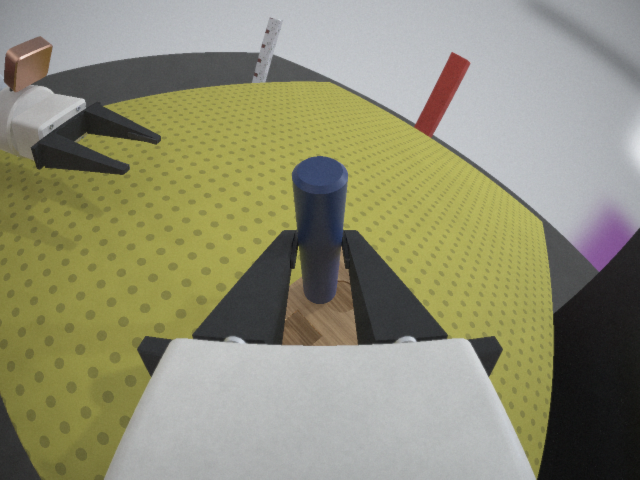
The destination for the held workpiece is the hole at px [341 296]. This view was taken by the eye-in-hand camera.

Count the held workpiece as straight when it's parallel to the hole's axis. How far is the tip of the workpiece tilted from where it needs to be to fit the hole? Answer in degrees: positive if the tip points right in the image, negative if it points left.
+5°

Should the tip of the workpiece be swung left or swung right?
It should be swung left.

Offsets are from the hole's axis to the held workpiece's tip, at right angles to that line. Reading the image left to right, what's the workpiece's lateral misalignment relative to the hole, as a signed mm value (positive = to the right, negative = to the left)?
-13.7 mm

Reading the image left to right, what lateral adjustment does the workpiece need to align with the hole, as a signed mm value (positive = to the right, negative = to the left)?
+13.7 mm

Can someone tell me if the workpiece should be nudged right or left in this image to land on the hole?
It should be nudged right.
